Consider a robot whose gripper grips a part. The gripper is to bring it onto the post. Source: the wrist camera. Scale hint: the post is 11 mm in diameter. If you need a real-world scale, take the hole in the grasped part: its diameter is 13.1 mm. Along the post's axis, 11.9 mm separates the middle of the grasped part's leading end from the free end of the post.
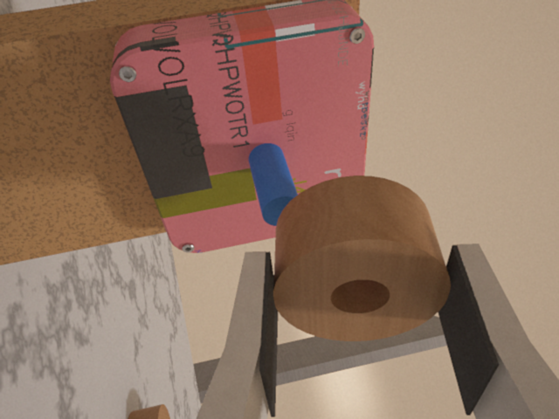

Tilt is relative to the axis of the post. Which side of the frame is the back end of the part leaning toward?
Left
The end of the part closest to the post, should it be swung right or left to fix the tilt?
It should be swung left.
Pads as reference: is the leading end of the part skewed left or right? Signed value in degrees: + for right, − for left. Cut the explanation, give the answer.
0.0
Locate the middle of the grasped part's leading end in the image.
(351,233)
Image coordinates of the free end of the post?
(282,211)
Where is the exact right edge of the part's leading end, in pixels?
(429,218)
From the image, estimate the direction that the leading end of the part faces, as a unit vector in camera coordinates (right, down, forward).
[0.02, -0.70, 0.72]
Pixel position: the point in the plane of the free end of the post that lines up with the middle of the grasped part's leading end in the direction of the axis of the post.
(338,202)
